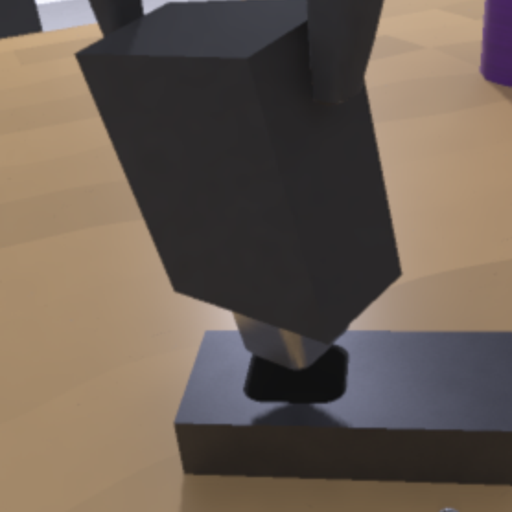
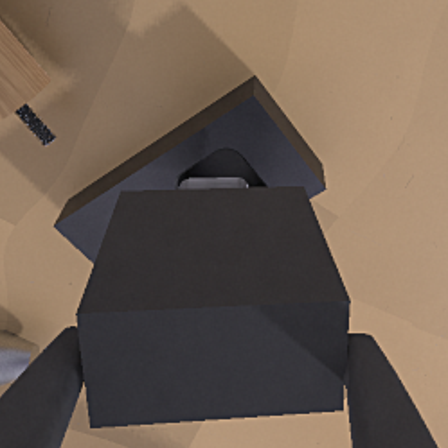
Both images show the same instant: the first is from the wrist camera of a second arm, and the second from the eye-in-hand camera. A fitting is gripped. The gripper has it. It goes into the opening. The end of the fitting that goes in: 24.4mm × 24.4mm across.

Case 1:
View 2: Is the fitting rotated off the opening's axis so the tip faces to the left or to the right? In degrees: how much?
4° left
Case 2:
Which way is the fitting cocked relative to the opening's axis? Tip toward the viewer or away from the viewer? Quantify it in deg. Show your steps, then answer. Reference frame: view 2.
Tip at (214, 208)
50 mm back along its center line: (216, 280)
If it were straight, that would be at (199, 304)
The difference has a component of 24.3 px toward the viewer
At about 2.7 px/mm, that's 24.3 / 2.7 = 9.0 mm
Its back end leans asin(9.0 / 50) = 10° that way, so its tip points away from the viewer
Answer: 10° away
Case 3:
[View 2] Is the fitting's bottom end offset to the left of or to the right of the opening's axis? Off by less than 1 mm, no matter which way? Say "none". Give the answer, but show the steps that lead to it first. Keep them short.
Tip at (214, 208), opening at (222, 190)
Gap along the axis ≈ 13.6 mm
Pushed straight in, it lands at (217, 188)
Its miss has a component of 5.3 px to the left
Scale that way ≈ 2.67 px/mm
Offset = 5.3 / 2.67 = 2.0 mm
Answer: left
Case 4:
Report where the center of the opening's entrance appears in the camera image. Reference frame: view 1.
(297, 371)
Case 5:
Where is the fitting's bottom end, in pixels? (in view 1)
(298, 336)
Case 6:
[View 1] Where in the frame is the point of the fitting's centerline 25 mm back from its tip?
(275, 264)
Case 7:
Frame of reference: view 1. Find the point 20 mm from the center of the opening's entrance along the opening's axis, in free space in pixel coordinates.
(293, 314)
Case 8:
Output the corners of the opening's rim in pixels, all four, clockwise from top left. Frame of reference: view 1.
(257, 344), (346, 345), (342, 402), (243, 400)
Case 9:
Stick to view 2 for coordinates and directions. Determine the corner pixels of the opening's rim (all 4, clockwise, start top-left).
(170, 182), (230, 144), (274, 198), (216, 232)
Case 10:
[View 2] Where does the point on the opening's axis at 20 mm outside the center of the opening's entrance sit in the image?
(218, 220)
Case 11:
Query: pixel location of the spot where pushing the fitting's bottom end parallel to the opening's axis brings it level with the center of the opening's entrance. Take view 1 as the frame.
(300, 374)
